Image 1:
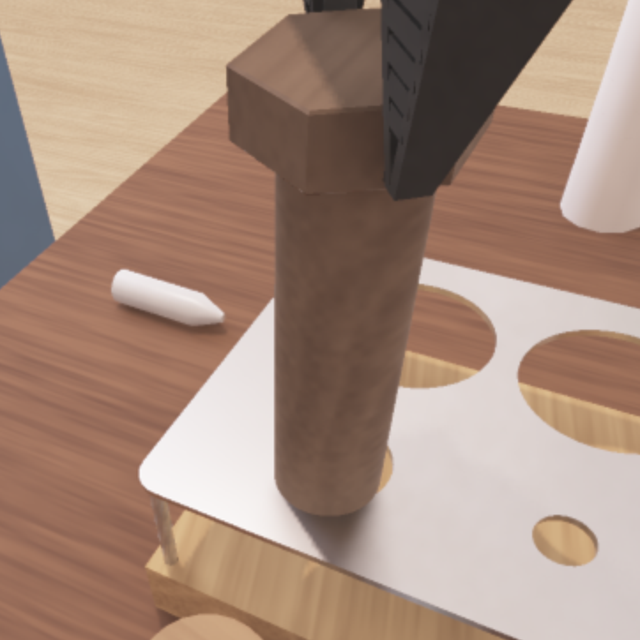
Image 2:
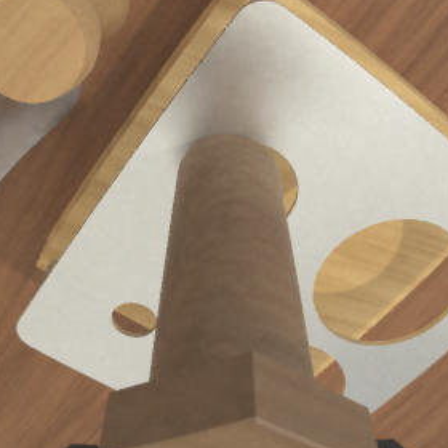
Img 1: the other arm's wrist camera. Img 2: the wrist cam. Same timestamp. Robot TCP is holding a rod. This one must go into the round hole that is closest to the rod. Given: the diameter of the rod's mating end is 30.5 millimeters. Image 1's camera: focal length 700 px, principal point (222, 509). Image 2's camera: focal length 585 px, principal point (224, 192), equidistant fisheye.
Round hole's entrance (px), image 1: (336, 460)
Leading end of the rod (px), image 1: (326, 473)
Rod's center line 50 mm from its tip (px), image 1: (340, 334)
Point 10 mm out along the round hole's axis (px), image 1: (338, 436)
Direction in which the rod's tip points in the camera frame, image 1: [0.06, 0.61, 0.79]
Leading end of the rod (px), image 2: (227, 180)
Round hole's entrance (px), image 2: (244, 191)
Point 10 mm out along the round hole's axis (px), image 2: (245, 208)
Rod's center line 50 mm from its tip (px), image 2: (229, 283)
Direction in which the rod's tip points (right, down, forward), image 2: [0.00, -0.48, 0.88]
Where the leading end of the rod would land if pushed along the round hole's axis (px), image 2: (227, 179)
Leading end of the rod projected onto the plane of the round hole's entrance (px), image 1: (326, 474)
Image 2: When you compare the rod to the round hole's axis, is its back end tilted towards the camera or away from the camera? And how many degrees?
0°
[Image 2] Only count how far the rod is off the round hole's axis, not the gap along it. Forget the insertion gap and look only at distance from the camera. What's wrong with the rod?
Too close to the camera.
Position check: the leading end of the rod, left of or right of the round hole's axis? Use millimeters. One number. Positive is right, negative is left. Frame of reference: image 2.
-4.8
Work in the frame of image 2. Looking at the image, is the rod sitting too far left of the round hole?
Yes
